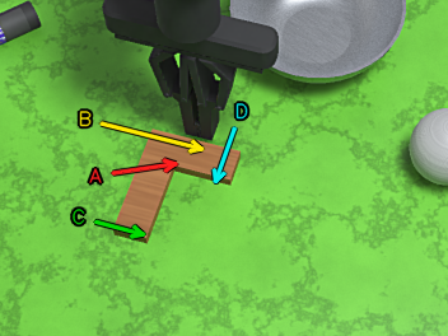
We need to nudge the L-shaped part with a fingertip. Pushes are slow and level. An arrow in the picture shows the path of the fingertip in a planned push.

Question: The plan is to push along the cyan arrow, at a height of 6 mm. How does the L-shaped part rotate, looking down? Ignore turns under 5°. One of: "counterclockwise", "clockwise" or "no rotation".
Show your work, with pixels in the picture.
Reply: The push goes from [234, 128] to [215, 181].
In the picture, it goes mostly down.
The center of mass is at [169, 177].
The push's line passes right of the center of mass.
Pushing down, right of the center of mass, turns it clockwise.
Answer: clockwise
